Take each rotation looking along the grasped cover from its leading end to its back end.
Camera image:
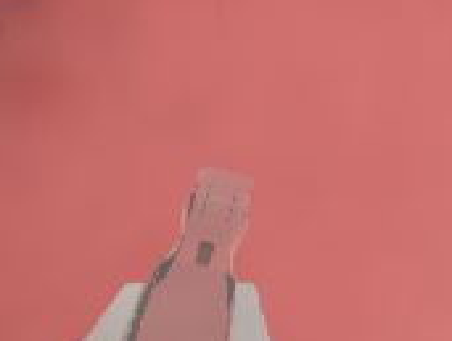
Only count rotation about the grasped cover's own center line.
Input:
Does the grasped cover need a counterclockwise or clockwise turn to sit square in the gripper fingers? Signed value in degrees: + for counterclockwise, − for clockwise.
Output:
-13.5

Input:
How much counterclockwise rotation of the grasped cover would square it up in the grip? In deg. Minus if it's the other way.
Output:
-13.5
